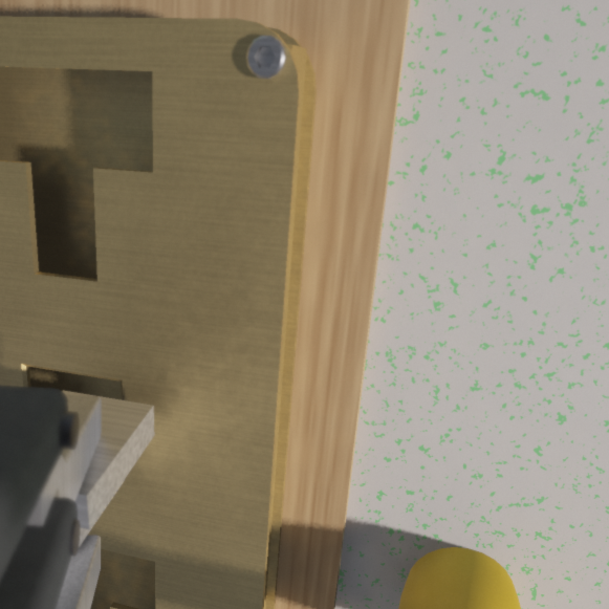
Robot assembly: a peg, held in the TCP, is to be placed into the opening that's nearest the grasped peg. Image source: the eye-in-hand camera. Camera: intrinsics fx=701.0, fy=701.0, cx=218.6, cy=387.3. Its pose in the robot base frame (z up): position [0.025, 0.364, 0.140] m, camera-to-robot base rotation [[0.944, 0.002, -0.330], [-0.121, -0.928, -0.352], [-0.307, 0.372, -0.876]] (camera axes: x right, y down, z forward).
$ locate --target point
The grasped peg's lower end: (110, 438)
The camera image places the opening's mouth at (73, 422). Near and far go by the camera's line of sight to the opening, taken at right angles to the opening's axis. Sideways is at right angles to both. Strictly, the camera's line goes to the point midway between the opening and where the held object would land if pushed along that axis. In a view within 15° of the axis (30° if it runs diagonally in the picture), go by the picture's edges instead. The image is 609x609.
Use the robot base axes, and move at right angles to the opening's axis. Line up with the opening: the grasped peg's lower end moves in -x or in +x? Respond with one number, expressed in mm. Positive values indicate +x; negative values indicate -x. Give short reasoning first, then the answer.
Move down in the image ≈ -7.8 mm, along [0.61, -0.79, 0.00]
Move away from the camera ≈ 7.6 mm, along [-0.79, -0.61, 0.00]
x: -7.8 × 0.61 + 7.6 × -0.79 = -10.8 mm
Final answer: -10.8
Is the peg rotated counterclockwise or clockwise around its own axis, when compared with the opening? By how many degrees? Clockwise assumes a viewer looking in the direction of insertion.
1° clockwise
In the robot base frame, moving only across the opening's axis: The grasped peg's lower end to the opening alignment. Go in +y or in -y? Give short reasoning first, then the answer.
Move down in the image ≈ -7.8 mm, along [0.61, -0.79, 0.00]
Move away from the camera ≈ 7.6 mm, along [-0.79, -0.61, 0.00]
y: -7.8 × -0.79 + 7.6 × -0.61 = 1.5 mm
Final answer: +y
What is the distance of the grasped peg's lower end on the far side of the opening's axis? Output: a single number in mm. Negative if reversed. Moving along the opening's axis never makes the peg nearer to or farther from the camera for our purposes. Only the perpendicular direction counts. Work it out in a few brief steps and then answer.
Tip at (110, 438), opening at (73, 422)
Gap along the axis ≈ 4.4 mm
Pushed straight in, it lands at (119, 429)
Its miss has a component of 28.4 px towards the camera
Scale that way ≈ 3.74 px/mm
Offset = 28.4 / 3.74 = 7.6 mm
Final answer: -7.6
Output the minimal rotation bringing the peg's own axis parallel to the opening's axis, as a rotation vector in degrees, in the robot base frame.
[-5, -1, 0]
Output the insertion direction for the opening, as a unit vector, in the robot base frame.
[0.00, 0.00, -1.00]
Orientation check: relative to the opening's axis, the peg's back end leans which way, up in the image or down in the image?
down
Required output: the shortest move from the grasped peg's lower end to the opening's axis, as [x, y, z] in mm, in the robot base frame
[-10.8, 1.6, 0.0]
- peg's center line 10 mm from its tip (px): (89, 465)
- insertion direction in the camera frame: [0.31, -0.37, 0.88]
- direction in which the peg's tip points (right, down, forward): [0.27, -0.46, 0.85]
